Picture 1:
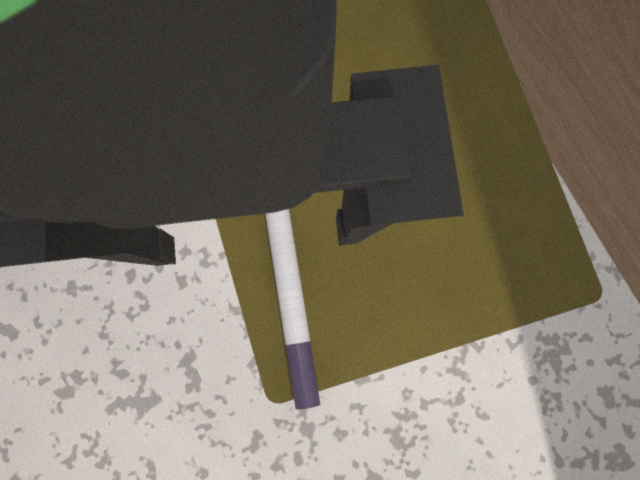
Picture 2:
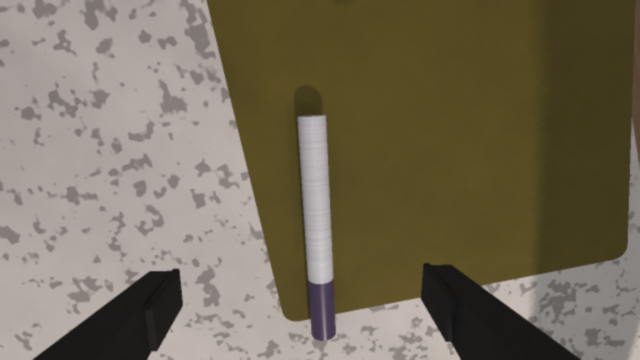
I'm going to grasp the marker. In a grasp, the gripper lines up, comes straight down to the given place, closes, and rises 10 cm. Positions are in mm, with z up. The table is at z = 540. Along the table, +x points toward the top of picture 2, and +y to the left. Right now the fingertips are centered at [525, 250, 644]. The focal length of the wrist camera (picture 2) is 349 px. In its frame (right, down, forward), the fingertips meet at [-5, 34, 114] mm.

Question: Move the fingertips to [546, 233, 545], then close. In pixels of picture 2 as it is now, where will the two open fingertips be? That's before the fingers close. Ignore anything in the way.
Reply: [264, 163] and [396, 162]

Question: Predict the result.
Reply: It's held firmly, and lifts cleanly.
